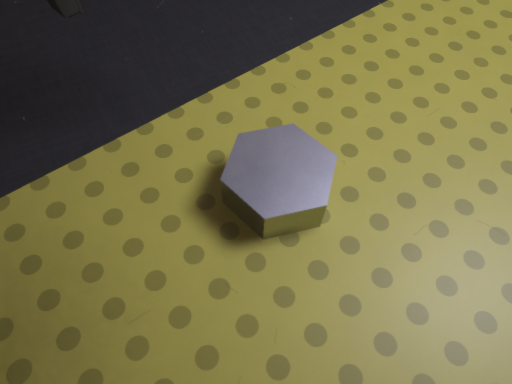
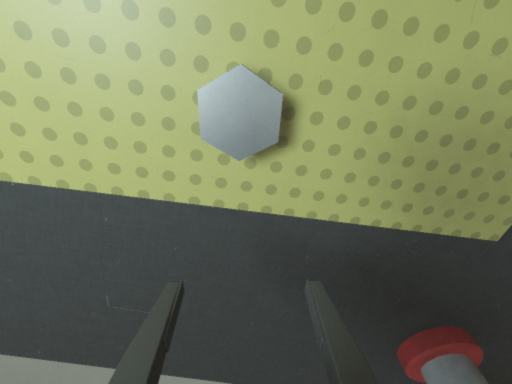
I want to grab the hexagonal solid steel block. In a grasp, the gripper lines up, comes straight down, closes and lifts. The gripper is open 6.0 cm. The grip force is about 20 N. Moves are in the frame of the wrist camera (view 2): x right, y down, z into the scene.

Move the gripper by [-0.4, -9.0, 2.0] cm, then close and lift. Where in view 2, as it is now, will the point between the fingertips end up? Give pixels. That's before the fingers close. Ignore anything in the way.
[239, 116]

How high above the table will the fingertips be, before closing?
1.6 cm

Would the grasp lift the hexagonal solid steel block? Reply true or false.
true

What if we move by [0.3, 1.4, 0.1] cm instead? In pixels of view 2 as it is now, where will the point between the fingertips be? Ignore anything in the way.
[250, 312]

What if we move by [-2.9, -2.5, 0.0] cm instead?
[186, 234]

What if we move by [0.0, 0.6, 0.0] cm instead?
[245, 297]

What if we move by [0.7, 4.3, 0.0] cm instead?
[259, 372]
